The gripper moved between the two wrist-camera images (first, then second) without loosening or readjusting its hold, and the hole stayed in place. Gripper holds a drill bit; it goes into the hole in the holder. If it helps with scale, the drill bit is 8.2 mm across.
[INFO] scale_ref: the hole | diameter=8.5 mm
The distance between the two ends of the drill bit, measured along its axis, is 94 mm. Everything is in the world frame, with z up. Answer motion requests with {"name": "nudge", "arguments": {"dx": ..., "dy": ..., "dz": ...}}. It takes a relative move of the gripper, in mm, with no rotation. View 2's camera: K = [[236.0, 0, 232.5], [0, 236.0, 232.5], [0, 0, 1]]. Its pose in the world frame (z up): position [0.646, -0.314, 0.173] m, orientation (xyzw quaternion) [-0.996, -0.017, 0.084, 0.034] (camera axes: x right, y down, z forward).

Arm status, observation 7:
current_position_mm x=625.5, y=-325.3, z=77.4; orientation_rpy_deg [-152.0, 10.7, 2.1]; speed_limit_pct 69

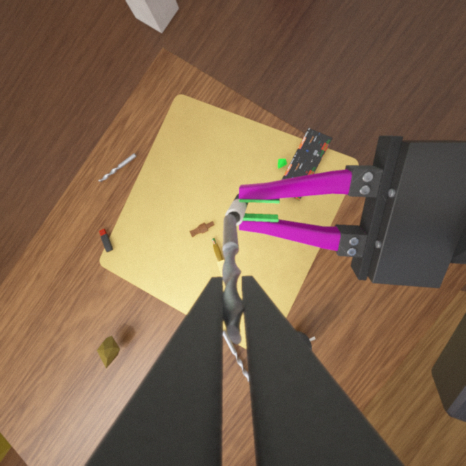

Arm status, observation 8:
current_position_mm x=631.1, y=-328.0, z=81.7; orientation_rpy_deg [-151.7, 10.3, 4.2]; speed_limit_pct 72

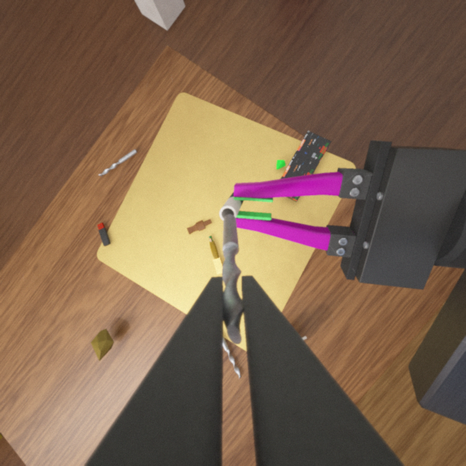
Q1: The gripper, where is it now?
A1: x=631.1, y=-328.0, z=81.7
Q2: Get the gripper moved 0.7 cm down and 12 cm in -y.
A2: {"name": "nudge", "arguments": {"dx": 0.0, "dy": -120.0, "dz": -7.0}}
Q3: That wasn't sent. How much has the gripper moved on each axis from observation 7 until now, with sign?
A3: x=5.6, y=-2.7, z=4.3
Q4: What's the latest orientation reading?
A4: [-151.7, 10.3, 4.2]
